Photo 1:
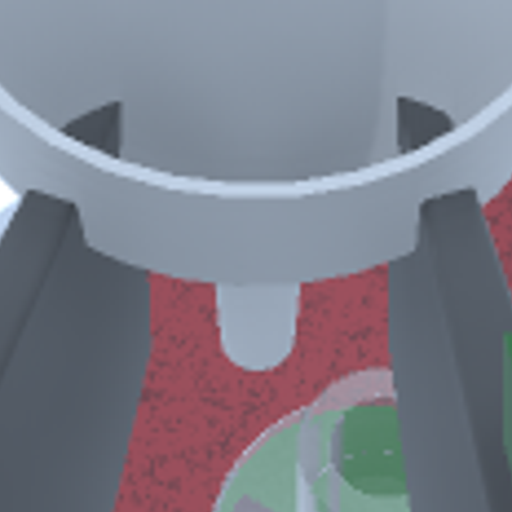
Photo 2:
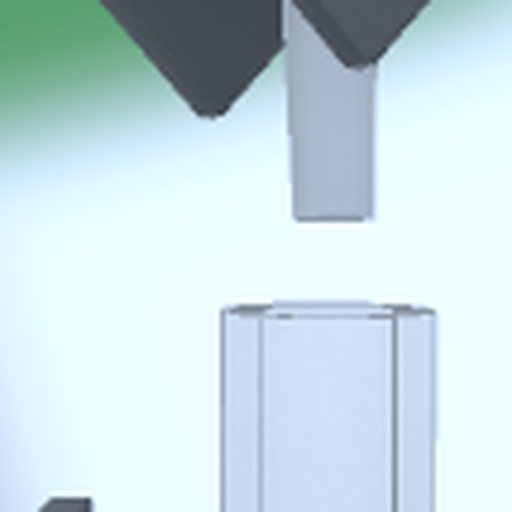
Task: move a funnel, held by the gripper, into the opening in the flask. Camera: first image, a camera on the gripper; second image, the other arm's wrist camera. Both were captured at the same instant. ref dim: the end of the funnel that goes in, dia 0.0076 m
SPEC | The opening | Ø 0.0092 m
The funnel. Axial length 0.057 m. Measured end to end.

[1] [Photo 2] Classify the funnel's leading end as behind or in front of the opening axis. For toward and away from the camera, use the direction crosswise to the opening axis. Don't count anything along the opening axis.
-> behind
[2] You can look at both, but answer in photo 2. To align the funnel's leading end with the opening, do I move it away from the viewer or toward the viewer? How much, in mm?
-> toward, 12.4 mm
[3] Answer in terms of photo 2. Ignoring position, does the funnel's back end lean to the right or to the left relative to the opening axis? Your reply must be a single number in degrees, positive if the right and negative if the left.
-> -1
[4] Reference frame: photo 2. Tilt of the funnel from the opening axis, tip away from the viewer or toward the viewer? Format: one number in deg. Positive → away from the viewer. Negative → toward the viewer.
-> 2
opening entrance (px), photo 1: [383, 446]
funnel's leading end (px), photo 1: [257, 336]
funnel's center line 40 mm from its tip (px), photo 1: [256, 72]
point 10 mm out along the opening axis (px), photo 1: [387, 396]
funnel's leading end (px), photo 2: [333, 219]
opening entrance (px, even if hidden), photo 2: [328, 311]
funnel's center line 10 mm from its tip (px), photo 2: [331, 79]
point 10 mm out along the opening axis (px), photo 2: [329, 159]
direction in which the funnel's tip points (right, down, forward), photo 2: [0.02, 0.99, 0.11]
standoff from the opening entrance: 7.6 mm
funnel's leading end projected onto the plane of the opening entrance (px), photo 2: [333, 324]
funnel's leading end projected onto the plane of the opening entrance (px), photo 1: [259, 376]
